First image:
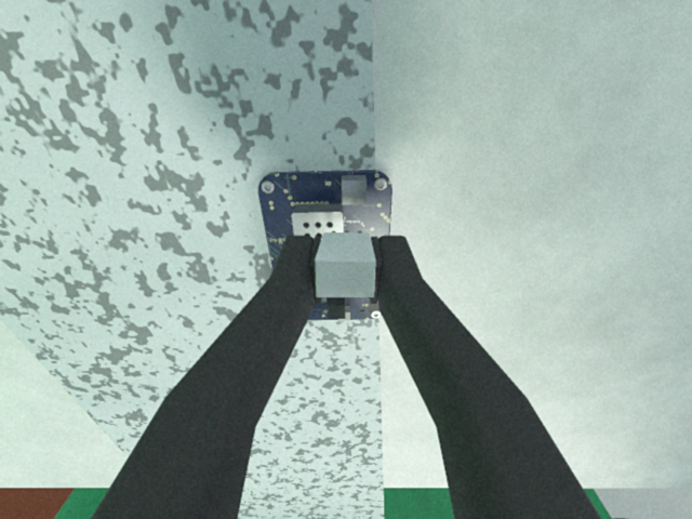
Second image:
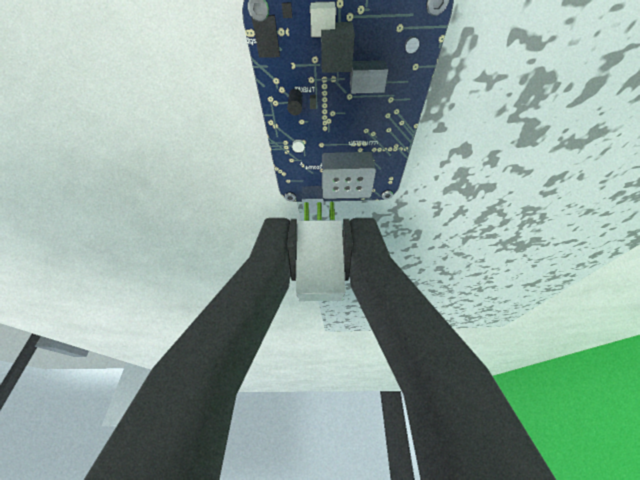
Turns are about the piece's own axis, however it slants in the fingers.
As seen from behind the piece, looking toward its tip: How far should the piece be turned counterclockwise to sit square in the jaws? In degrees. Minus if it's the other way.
0
